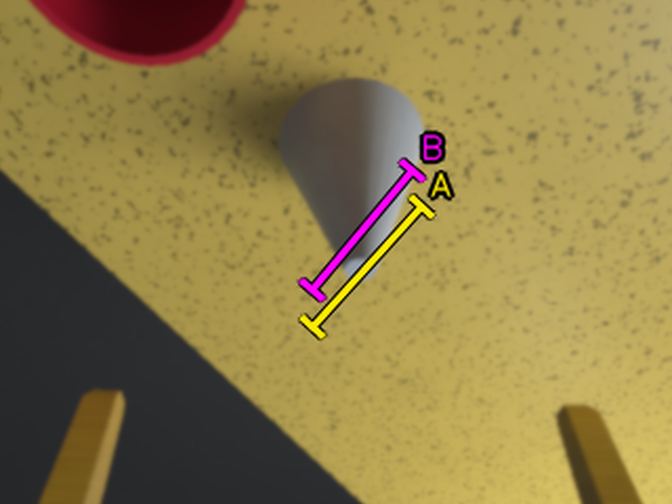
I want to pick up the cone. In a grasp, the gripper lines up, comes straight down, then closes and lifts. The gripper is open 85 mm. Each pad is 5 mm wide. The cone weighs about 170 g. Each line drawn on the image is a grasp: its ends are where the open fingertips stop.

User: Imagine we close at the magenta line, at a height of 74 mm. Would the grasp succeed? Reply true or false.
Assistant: true
